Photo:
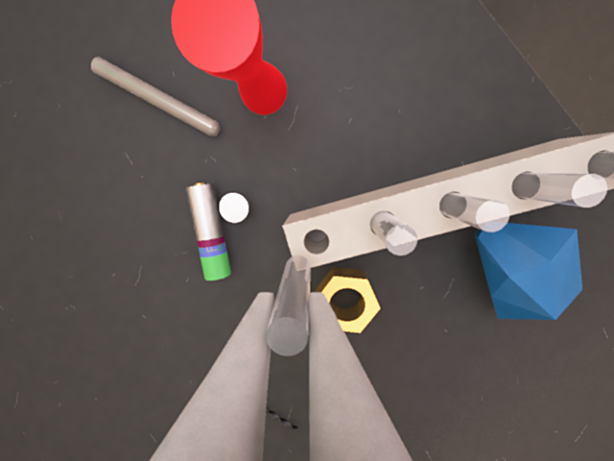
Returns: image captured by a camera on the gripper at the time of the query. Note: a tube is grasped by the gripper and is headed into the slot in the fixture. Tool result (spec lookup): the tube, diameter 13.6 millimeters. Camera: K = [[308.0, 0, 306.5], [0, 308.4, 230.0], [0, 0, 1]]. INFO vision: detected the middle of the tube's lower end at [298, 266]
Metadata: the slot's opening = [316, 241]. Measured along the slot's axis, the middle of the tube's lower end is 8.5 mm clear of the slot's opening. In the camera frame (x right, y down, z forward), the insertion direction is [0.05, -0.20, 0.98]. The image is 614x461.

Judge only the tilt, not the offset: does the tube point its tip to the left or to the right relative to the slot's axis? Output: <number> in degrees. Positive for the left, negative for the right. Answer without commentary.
1
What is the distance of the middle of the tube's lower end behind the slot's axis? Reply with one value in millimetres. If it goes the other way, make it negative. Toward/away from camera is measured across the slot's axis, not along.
13.5
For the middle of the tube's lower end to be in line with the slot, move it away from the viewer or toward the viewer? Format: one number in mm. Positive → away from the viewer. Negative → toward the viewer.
-13.5
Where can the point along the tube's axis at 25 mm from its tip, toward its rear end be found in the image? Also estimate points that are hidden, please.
[295, 283]
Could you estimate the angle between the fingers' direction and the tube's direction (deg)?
29
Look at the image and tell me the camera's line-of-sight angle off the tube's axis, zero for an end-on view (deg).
18
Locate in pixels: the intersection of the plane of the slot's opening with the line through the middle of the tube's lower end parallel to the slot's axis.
[299, 262]
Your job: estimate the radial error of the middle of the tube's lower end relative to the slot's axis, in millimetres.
15.6
